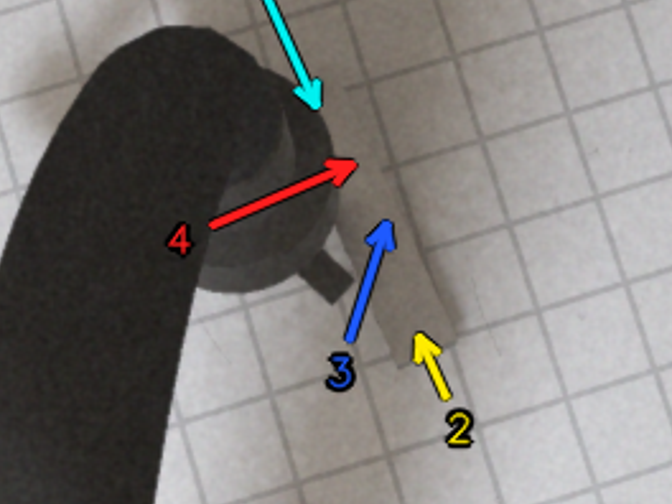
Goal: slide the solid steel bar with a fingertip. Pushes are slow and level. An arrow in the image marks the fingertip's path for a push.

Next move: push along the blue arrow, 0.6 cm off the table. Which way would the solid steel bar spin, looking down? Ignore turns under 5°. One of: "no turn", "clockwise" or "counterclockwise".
counterclockwise
